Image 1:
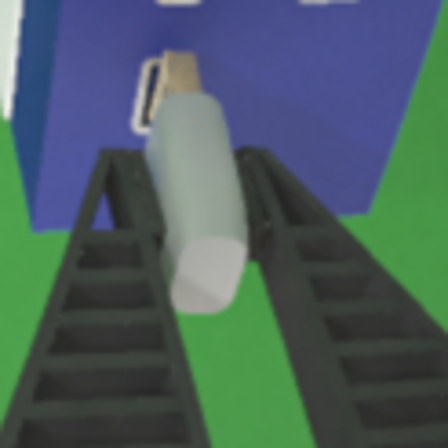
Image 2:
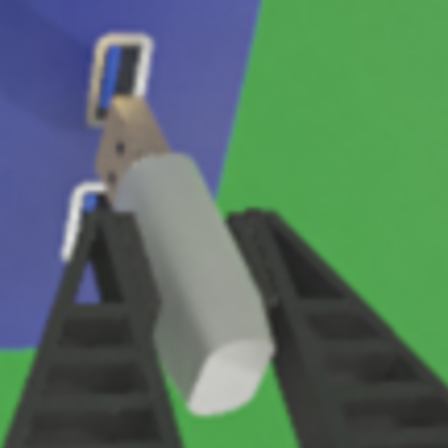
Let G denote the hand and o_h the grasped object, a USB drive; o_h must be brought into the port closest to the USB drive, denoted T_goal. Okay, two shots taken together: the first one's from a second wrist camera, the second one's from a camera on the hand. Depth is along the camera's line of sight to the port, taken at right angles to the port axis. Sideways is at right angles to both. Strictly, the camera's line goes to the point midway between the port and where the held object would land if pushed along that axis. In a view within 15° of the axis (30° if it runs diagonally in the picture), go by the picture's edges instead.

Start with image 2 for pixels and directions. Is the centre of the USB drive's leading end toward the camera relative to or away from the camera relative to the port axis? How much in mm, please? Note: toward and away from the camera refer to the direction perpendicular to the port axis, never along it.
Away, 5 mm

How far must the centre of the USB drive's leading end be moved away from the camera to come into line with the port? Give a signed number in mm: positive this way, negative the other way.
-5

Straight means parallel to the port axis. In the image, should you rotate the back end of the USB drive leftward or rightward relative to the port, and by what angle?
Leftward, 5°

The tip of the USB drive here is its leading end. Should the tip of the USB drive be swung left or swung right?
It should be swung right.

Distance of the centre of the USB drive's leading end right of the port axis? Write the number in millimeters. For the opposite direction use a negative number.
-2

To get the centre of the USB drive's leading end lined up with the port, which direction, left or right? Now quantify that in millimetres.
Right, 2 mm

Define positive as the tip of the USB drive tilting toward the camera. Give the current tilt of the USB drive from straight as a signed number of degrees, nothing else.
6

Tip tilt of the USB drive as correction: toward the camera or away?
As correction, the tip should be tilted 6° away from the camera.
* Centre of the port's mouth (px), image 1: (159, 95)
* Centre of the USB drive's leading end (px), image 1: (171, 84)
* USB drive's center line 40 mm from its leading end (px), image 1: (207, 276)
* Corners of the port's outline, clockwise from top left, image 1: (150, 64), (181, 63), (168, 125), (138, 127)
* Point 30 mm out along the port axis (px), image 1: (208, 239)
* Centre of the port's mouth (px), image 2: (118, 82)
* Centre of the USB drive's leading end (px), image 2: (118, 131)
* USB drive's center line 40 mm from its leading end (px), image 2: (230, 377)
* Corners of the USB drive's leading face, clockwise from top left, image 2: (110, 97), (143, 94), (124, 163), (93, 166)
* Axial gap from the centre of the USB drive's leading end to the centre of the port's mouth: 4 mm
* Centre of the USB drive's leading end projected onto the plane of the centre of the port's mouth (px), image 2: (112, 113)
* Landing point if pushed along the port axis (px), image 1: (166, 69)
